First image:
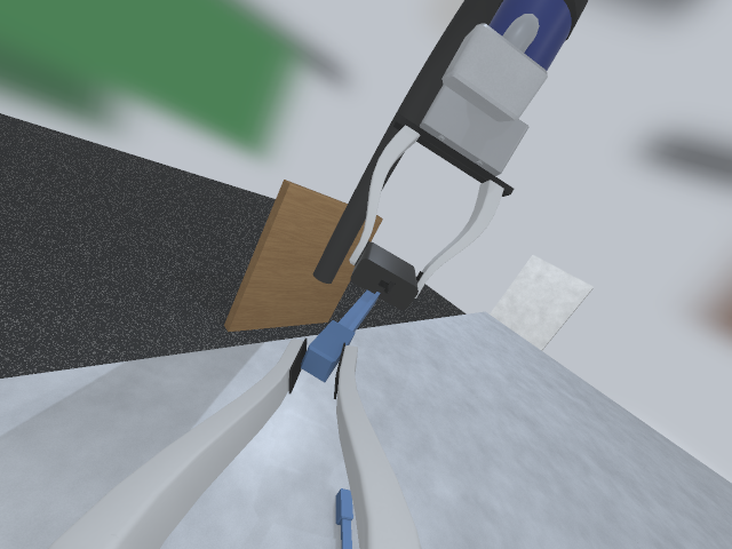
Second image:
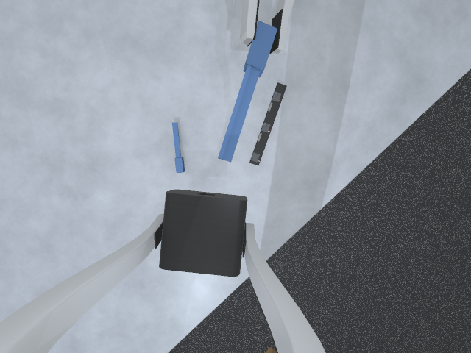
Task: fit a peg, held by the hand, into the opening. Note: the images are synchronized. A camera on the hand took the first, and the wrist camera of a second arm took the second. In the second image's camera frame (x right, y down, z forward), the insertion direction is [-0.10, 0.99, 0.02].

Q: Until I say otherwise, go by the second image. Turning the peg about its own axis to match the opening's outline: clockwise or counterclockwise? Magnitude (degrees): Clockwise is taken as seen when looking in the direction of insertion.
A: Clockwise, 6°
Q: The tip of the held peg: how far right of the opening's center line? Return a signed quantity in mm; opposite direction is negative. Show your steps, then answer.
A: Tip at (224, 160), opening at (206, 194)
Gap along the axis ≈ 22.5 mm
Pushed straight in, it lands at (220, 195)
Its miss has a component of 14.0 px right
Scale that way ≈ 1.59 px/mm
Offset = 14.0 / 1.59 = 8.8 mm
So: 8.8
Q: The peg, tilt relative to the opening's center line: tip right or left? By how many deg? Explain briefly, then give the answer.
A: Tip at (224, 160)
50 mm back along its center line: (248, 84)
If it were straight, that would be at (232, 80)
The difference has a component of 16.6 px right
At about 1.59 px/mm, that's 16.6 / 1.59 = 10.4 mm
Its rear end leans asin(10.4 / 50) = 12° that way, so its tip points left
So: Left, 12°
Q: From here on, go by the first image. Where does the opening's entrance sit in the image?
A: (385, 285)
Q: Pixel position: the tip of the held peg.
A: (371, 295)
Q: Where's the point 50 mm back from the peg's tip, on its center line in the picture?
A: (346, 327)
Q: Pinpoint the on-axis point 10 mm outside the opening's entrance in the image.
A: (385, 291)
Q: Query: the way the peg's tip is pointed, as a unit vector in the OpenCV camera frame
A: [0.27, -0.26, 0.93]
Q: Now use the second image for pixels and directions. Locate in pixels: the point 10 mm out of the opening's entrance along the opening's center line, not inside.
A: (208, 178)
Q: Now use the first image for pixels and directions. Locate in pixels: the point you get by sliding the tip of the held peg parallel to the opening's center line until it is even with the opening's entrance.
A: (374, 281)
